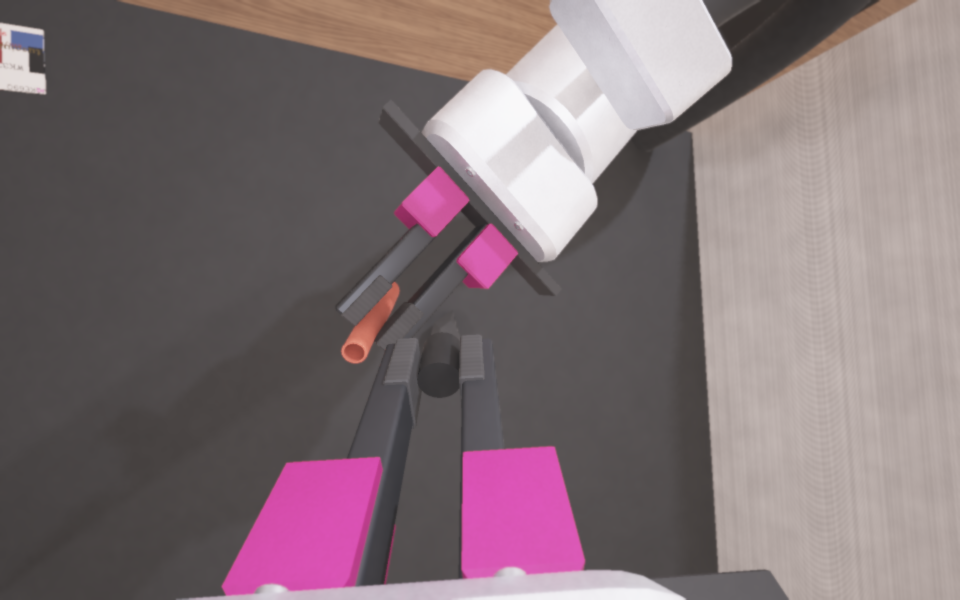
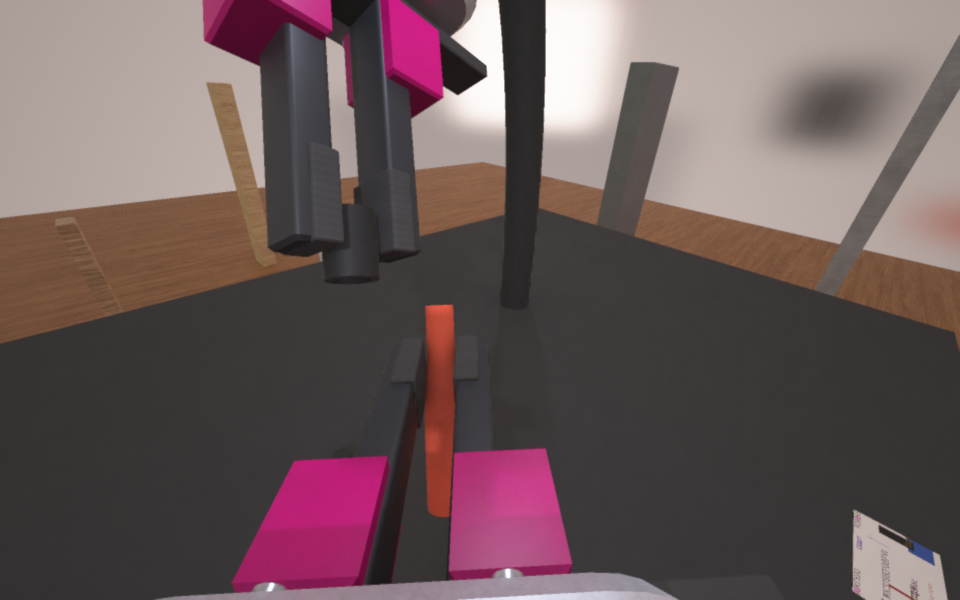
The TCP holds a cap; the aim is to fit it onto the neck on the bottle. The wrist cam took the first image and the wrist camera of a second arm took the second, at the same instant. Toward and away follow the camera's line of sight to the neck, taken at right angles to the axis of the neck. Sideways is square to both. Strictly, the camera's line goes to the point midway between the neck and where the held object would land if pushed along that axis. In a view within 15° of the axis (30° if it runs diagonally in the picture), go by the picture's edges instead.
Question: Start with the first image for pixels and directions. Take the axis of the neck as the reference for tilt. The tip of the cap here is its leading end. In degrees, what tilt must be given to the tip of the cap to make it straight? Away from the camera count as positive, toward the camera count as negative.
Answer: +4°

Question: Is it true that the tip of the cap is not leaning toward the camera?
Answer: No

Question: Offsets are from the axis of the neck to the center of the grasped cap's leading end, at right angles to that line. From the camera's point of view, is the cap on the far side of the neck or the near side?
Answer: The near side

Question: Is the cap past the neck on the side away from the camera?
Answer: No
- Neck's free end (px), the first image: x=354, y=352
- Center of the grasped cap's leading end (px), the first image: x=442, y=348
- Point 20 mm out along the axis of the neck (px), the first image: x=339, y=380
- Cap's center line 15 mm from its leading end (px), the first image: x=440, y=371
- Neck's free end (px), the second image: x=439, y=305
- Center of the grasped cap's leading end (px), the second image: x=352, y=280
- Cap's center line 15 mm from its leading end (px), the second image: x=349, y=229
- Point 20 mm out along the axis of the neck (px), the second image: x=437, y=252
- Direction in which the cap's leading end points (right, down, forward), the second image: [0.08, 0.99, -0.07]
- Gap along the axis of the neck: 8.2 mm
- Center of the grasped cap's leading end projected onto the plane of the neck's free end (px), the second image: x=353, y=309
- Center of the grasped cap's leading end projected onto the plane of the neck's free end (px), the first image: x=443, y=338
